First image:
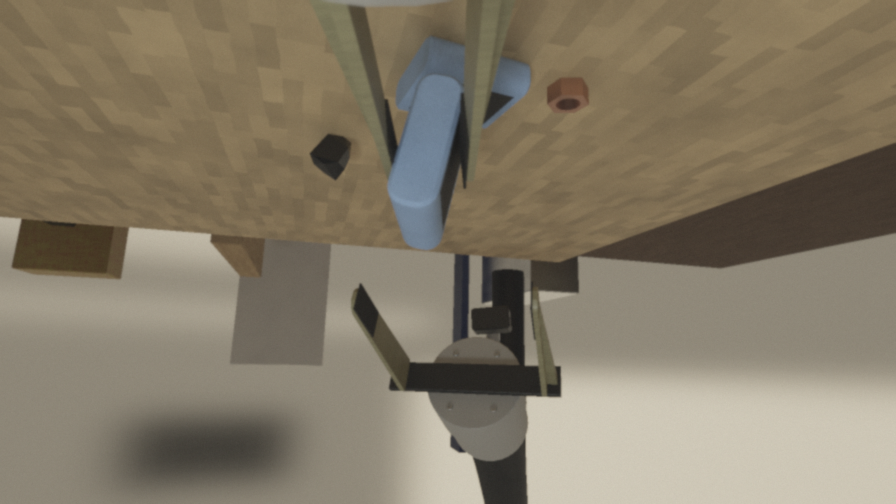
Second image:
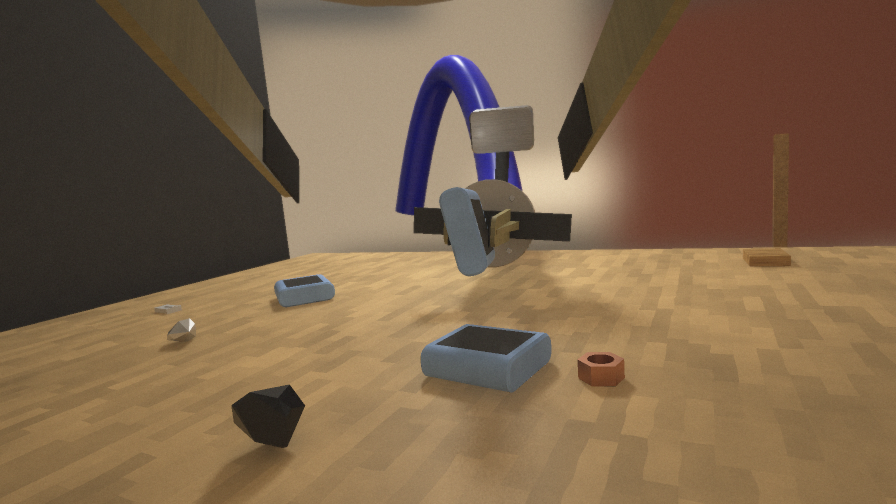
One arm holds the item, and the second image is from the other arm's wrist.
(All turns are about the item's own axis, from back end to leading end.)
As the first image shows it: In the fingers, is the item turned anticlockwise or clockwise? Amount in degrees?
Clockwise, 18.8°
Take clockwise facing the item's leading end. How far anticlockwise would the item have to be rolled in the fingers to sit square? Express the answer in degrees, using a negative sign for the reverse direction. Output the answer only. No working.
-18.8
